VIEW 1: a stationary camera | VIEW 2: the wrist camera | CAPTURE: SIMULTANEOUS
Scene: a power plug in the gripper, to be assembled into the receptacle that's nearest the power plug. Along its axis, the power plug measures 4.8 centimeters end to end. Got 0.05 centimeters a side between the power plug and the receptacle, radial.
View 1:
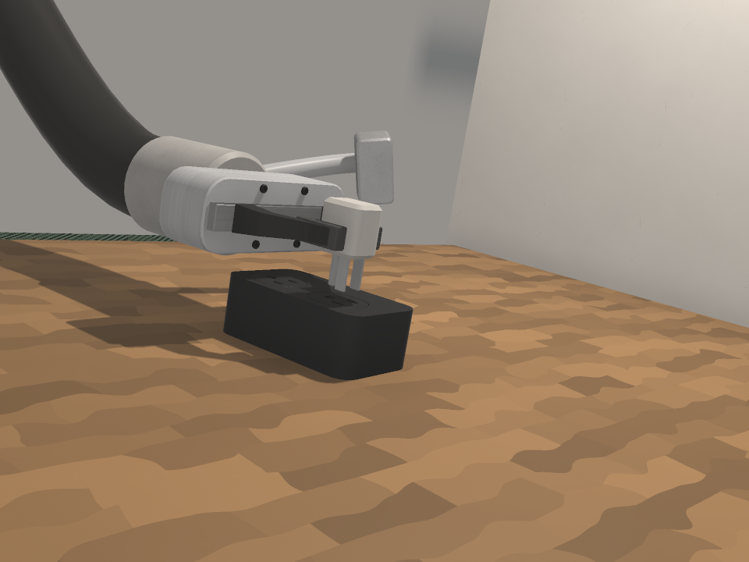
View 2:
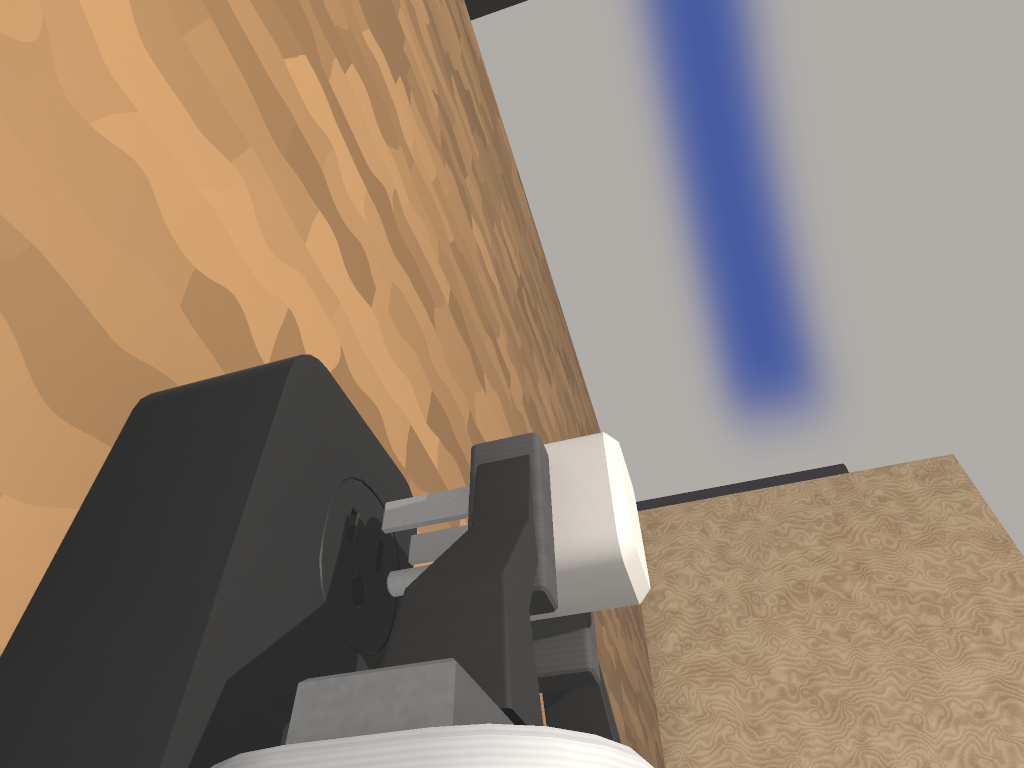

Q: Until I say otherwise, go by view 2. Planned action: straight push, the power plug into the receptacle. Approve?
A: Yes. It's lined up and straight, so push it straight in.
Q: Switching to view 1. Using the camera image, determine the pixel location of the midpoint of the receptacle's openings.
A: [337, 299]
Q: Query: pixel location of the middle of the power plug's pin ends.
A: [340, 287]
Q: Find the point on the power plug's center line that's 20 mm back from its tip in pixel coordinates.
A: [345, 252]
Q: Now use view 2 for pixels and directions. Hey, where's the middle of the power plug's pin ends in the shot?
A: [394, 557]
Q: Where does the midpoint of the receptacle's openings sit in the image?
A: [364, 563]
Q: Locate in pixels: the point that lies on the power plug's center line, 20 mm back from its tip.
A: [489, 539]
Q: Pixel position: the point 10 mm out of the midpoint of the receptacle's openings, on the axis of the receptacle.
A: [409, 555]
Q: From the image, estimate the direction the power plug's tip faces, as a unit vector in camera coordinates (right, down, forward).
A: [-0.95, 0.22, 0.20]
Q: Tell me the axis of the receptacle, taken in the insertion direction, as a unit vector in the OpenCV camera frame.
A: [-0.95, 0.22, 0.20]
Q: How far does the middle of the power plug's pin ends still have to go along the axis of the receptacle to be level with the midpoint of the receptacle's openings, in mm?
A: 6.8 mm
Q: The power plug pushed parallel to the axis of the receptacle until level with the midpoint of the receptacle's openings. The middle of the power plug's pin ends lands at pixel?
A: [363, 562]
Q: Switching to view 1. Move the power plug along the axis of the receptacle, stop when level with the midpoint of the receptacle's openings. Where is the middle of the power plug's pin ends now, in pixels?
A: [338, 299]
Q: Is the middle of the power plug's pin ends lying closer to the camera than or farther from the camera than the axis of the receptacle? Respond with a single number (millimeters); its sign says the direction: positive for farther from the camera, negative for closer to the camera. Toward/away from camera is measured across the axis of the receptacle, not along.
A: 0.2
